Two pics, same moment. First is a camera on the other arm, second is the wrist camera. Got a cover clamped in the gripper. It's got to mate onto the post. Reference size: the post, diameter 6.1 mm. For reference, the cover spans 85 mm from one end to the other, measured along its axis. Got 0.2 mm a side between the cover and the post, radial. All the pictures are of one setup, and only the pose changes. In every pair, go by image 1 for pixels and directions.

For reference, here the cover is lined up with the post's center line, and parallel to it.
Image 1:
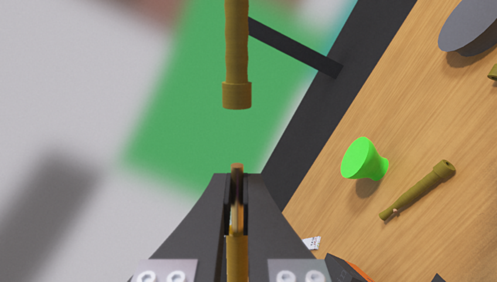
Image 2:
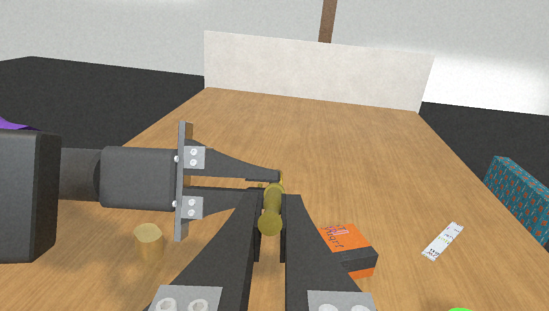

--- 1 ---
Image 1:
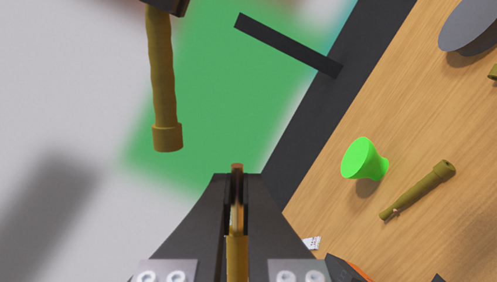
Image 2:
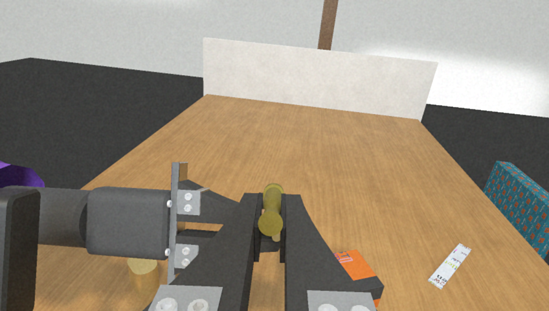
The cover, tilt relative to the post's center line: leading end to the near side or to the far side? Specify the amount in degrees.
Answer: Near side, 1 deg
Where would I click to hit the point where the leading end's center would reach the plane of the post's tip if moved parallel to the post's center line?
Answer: [170, 167]

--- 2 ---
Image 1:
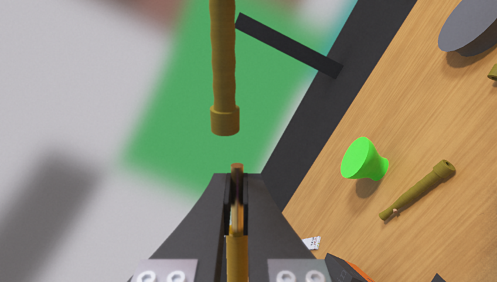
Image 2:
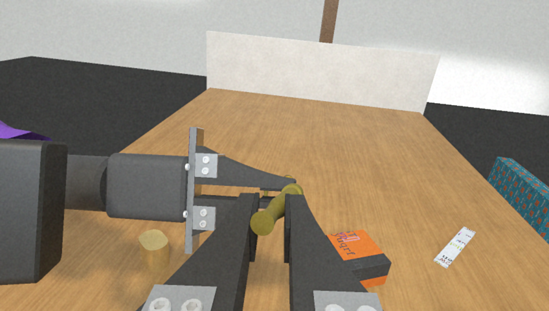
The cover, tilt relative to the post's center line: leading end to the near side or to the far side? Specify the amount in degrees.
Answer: Far side, 10 deg
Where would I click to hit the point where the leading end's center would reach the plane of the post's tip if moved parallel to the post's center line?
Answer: [225, 165]
